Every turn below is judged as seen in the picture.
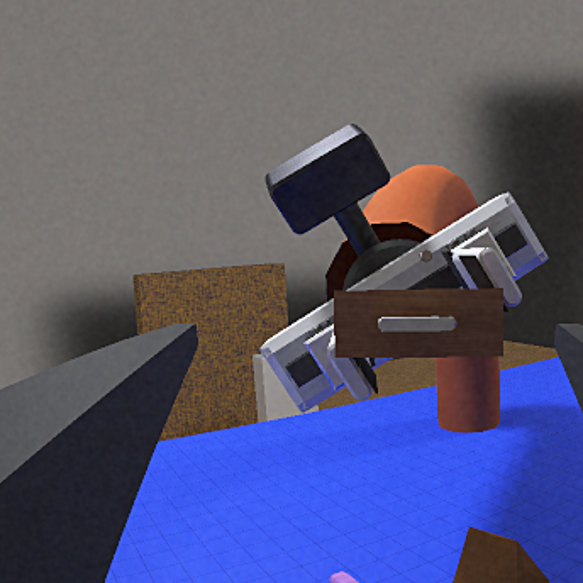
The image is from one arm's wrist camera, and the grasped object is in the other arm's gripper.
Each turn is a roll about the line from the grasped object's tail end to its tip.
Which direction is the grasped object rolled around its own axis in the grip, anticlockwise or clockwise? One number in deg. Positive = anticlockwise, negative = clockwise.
-31
